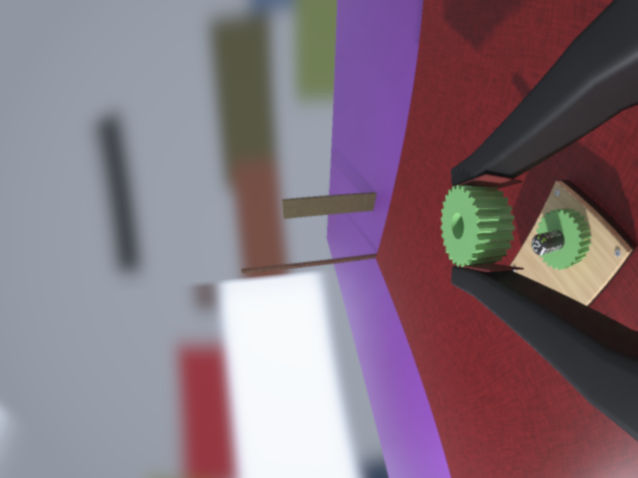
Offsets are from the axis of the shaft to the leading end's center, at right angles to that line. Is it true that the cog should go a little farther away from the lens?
No

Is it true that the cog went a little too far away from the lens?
Yes

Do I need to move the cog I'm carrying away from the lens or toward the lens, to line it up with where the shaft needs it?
I need to move it toward the lens.

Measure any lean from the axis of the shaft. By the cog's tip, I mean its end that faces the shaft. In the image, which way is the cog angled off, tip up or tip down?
Tip down

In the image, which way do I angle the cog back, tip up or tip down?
Tip up

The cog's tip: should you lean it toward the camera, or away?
away

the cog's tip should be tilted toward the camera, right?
no

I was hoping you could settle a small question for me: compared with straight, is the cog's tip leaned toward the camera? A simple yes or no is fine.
Yes

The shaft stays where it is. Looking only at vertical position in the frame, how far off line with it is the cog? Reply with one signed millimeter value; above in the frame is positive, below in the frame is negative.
+13.5 mm

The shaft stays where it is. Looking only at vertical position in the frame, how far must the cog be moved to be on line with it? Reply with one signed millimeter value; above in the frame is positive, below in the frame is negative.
-13.5 mm

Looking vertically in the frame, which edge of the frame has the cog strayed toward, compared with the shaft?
The top edge
